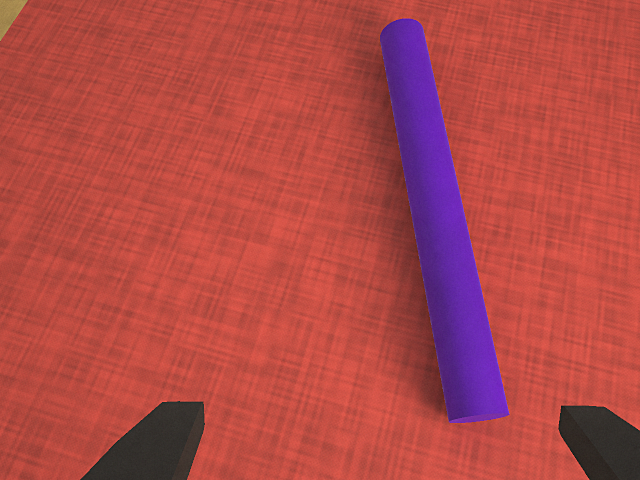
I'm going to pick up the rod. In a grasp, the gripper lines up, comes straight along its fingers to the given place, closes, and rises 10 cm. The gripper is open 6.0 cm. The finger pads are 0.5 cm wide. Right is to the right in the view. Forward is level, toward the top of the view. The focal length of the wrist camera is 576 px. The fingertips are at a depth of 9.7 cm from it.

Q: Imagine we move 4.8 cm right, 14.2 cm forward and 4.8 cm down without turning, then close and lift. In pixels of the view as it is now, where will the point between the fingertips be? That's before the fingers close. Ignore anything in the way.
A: [490, 8]

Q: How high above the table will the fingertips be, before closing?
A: 9.4 cm

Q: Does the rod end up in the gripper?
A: No

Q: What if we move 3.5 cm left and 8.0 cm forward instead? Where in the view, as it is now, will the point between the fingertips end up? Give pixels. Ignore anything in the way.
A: [213, 49]

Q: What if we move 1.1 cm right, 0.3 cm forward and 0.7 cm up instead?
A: [455, 388]

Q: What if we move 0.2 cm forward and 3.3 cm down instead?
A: [367, 425]

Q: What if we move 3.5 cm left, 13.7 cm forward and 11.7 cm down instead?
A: [266, 137]
